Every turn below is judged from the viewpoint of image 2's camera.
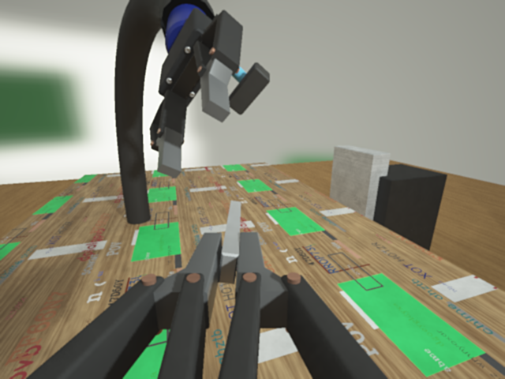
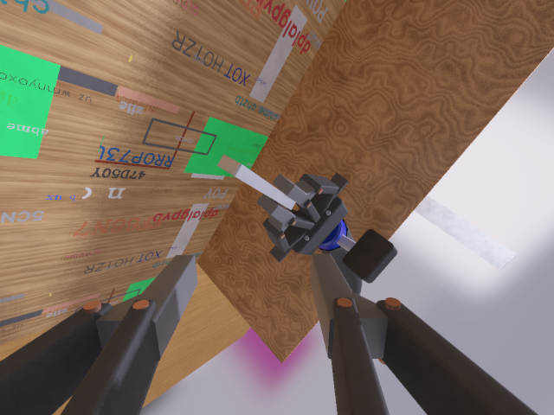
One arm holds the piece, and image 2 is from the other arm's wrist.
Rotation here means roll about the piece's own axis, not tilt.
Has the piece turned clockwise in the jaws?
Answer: No

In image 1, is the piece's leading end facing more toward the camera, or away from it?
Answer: Away

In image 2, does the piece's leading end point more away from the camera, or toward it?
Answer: Toward
